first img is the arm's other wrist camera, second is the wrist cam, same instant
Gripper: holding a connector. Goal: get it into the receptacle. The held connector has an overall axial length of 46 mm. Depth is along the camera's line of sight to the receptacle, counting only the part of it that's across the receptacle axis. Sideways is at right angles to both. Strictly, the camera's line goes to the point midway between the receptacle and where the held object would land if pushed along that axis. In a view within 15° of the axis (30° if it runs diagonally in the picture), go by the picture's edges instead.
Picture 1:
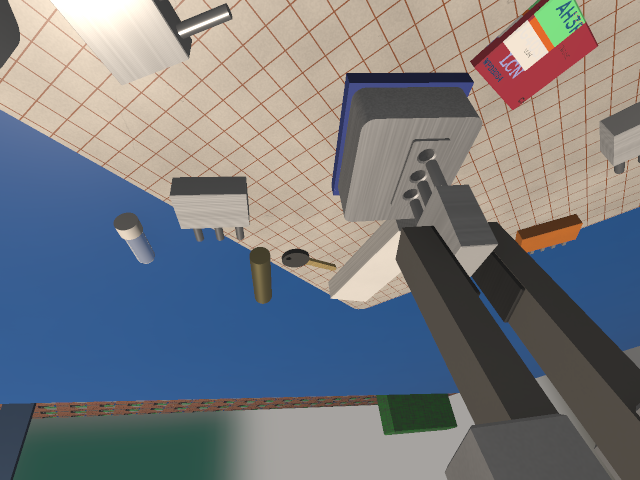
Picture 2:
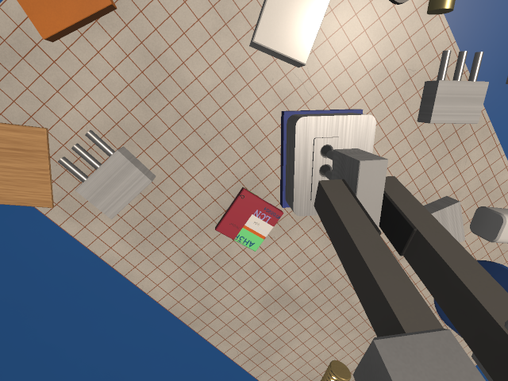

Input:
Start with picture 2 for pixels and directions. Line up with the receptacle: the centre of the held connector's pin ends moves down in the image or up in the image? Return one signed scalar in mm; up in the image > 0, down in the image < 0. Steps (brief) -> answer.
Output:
Tip at (328, 174), receptacle at (325, 170)
Gap along the axis ≈ 5.3 mm
Pushed straight in, it lands at (325, 172)
Its miss has a component of 1.2 px down in the image
Scale that way ≈ 1.58 px/mm
Offset = 1.2 / 1.58 = 0.8 mm
Answer: 0.8
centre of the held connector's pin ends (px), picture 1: (422, 184)
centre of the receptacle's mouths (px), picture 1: (418, 176)
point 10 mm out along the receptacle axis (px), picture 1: (424, 193)
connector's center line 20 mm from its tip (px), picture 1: (436, 219)
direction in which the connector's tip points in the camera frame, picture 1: [-0.12, -0.82, 0.57]
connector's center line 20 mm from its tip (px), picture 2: (343, 184)
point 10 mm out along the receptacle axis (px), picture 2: (332, 175)
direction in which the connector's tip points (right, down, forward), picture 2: [-0.14, -0.32, 0.94]
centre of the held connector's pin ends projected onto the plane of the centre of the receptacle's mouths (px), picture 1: (418, 175)
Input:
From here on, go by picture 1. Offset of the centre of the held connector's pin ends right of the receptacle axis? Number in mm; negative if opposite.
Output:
0.4
